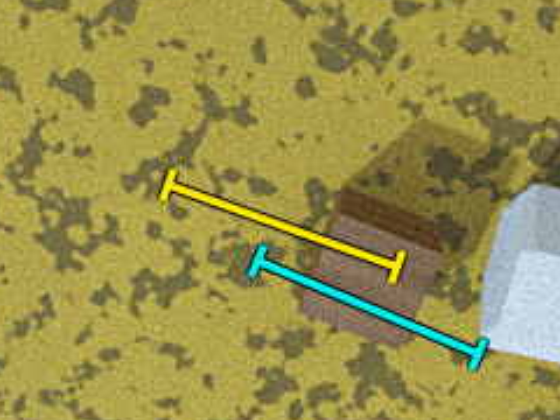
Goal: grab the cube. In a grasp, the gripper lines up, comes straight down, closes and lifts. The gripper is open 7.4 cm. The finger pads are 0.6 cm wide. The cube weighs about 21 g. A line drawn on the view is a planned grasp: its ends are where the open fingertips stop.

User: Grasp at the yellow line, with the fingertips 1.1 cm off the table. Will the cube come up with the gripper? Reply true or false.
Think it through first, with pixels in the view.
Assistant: Open fingertips: [168, 184] and [397, 266]
Way in: a finger hits the cube at [402, 283].
Answer: false
